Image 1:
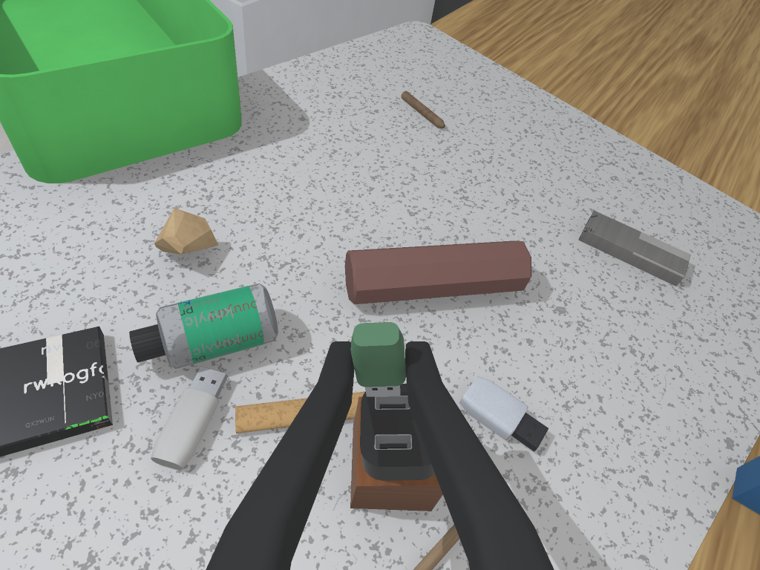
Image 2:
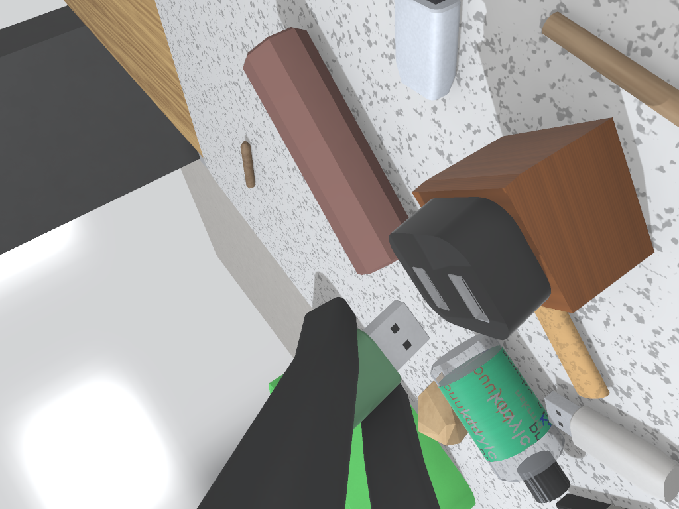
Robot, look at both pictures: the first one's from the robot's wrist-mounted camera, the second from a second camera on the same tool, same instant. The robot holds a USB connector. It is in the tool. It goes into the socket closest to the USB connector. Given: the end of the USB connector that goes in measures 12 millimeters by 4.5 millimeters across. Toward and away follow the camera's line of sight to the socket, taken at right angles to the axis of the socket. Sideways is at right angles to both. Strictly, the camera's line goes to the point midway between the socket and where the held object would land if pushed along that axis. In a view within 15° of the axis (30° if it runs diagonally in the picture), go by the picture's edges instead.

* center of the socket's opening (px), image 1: (392, 402)
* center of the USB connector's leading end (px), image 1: (383, 390)
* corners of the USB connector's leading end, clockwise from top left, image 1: (366, 385), (400, 384), (400, 396), (366, 397)
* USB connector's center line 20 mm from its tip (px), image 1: (379, 361)
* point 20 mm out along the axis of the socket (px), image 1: (391, 375)
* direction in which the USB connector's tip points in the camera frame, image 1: [0.07, 0.63, 0.77]
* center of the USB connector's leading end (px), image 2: (413, 318)
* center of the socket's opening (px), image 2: (431, 288)
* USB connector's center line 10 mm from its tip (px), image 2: (383, 347)
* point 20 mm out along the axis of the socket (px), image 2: (370, 343)
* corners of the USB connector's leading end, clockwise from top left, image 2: (395, 298), (404, 301), (431, 338), (421, 334)
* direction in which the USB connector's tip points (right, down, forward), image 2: [0.73, -0.64, 0.25]
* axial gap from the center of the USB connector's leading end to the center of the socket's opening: 8 mm
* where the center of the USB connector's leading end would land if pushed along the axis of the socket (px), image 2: (435, 298)
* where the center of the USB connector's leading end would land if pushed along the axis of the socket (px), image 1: (384, 400)
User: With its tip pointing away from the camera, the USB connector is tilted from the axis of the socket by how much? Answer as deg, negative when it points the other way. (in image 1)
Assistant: 0
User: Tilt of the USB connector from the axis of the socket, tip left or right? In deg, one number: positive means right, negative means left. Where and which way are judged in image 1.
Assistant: 2
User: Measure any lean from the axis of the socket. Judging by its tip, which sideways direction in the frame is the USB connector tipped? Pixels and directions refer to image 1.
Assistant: Right
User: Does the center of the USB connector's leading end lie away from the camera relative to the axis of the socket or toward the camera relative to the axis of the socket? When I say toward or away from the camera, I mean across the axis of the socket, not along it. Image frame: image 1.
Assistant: away
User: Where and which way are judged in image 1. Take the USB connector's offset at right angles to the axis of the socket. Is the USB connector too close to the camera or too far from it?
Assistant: Too far
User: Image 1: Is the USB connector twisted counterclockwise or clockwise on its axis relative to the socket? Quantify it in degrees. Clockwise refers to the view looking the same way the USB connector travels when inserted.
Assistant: 0°
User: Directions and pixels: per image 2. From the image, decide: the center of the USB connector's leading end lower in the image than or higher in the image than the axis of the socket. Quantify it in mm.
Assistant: 2 mm lower
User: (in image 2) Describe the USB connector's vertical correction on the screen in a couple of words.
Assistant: Move it up
